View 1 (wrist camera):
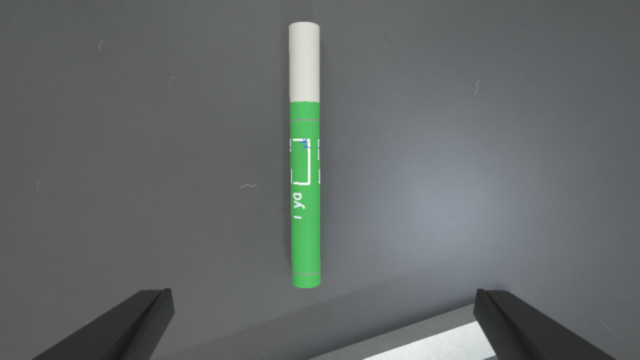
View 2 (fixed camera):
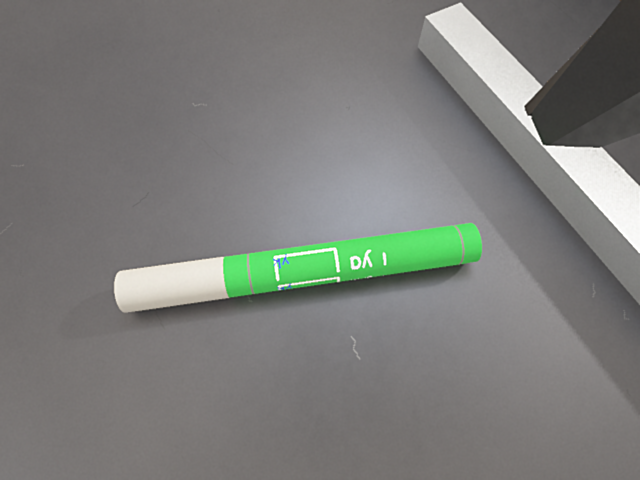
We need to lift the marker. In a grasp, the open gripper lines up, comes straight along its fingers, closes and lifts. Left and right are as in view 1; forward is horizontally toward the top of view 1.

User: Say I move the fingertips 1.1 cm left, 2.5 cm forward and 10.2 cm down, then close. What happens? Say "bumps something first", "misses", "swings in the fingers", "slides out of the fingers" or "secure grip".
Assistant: misses

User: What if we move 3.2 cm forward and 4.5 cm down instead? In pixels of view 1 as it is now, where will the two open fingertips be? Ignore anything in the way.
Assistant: (220, 164) and (426, 164)
